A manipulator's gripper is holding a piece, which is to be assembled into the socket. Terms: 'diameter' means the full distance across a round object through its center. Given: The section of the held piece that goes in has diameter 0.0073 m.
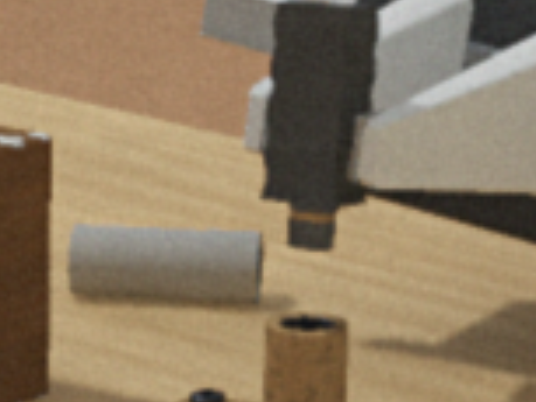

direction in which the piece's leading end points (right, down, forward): [-0.10, 0.99, 0.11]
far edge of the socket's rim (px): [307, 315]
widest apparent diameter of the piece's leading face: 48 px
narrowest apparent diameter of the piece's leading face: 7 px
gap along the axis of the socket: 12 mm
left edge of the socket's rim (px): [279, 322]

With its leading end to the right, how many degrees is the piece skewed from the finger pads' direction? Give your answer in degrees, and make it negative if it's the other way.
+7
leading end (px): [310, 247]
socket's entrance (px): [307, 323]
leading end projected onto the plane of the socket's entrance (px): [307, 323]
